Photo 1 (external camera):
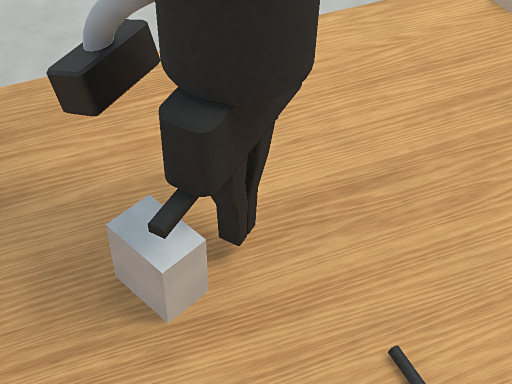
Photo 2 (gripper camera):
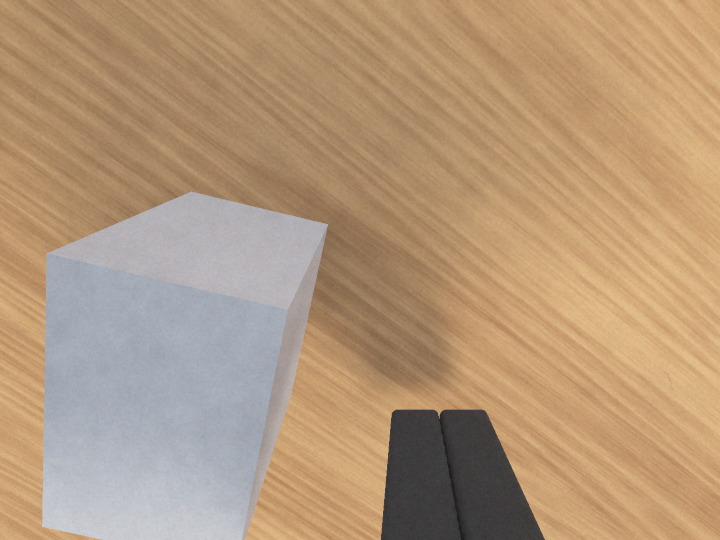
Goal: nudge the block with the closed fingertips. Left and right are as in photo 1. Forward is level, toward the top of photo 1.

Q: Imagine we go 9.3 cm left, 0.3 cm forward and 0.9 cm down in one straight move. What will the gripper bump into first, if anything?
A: The block
